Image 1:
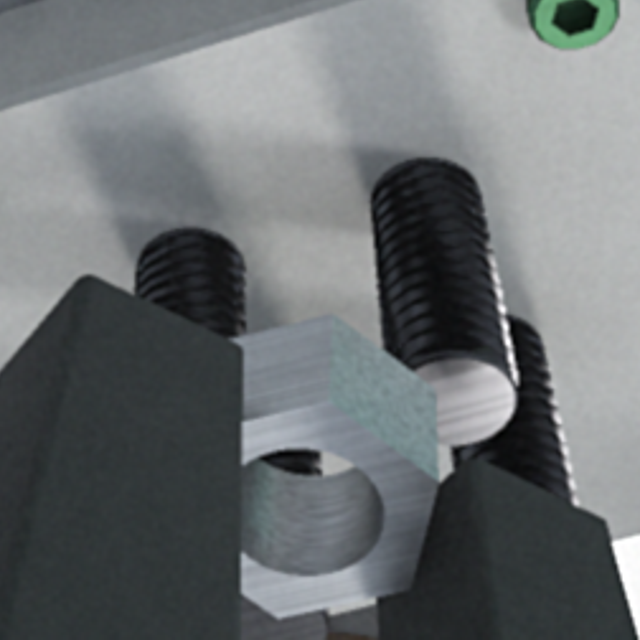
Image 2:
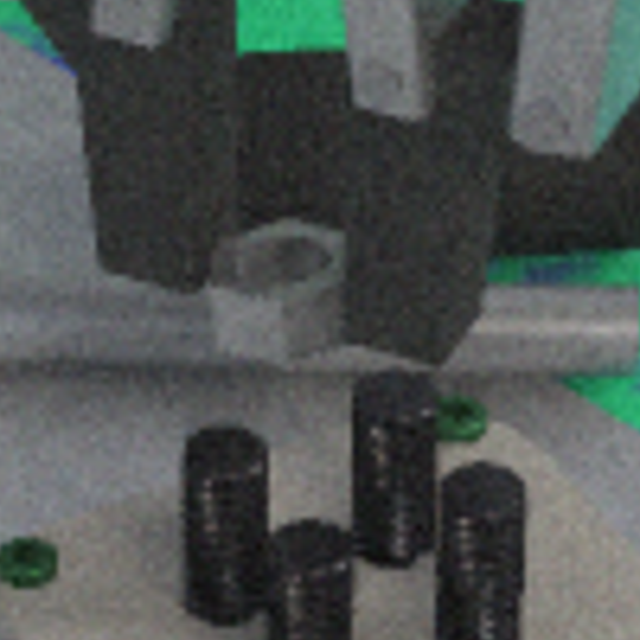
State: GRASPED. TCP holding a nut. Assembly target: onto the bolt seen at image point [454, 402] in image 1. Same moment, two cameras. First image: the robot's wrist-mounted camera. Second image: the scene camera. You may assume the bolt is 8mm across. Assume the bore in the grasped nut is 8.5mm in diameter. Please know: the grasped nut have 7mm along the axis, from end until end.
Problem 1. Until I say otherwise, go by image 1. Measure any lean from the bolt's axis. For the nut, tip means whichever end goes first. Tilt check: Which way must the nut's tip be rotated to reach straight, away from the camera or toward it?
The tip must be rotated 7° toward the camera.

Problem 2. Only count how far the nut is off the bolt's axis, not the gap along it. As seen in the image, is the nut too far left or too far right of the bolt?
Too far left

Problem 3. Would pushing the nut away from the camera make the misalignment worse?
No

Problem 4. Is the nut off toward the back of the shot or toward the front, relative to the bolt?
Toward the front

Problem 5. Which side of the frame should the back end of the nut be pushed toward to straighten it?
Right

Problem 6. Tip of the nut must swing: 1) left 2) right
1
